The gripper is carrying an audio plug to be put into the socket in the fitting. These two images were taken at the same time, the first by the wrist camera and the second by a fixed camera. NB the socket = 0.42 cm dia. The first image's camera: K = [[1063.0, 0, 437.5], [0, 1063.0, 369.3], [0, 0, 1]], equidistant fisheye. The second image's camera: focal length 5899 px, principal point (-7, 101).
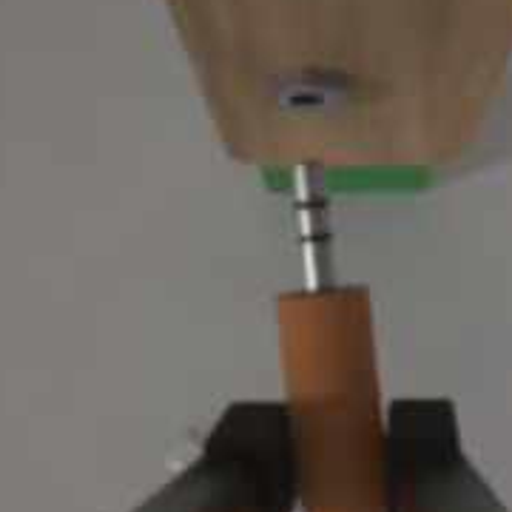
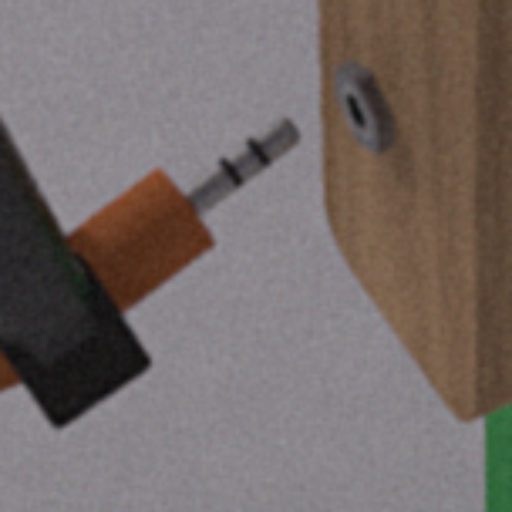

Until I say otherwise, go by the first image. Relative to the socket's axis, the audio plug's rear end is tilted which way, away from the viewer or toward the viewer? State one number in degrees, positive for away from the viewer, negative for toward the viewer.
14
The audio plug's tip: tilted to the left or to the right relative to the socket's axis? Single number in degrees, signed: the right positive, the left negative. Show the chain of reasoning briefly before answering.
Tip at (307, 159)
30 mm back along its center line: (338, 438)
If it were straight, that would be at (309, 448)
The difference has a component of 29.4 px to the right
At about 9.52 px/mm, that's 29.4 / 9.52 = 3.1 mm
Its rear end leans asin(3.1 / 30) = 6° that way, so its tip points to the left
Answer: -6
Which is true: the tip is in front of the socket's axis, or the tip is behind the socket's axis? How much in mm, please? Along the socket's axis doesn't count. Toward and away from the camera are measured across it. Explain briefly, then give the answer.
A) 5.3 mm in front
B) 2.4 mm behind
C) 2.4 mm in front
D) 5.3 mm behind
The first image: tip at (307, 159), socket at (306, 99)
The second image: tip at (293, 126), socket at (356, 111)
Let g be the gap along the axis, d the offset away from the first image's camera, and s the offset to the right in the first image
s ≈ 0.1 mm
In the first image it looks 6.4 mm out along the axis: 0.95 g + 0.32 d = 6.4
In the second image it looks -1.2 mm across the axis (down is positive): 0.54 d + 0.84 s = -1.2
Solving: g = 7.5 mm, d = -2.4 mm
Answer: C
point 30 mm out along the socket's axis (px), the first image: (307, 376)
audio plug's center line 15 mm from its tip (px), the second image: (178, 212)
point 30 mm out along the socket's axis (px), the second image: (102, 225)
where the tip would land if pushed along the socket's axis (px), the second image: (356, 98)
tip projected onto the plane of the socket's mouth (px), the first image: (307, 92)
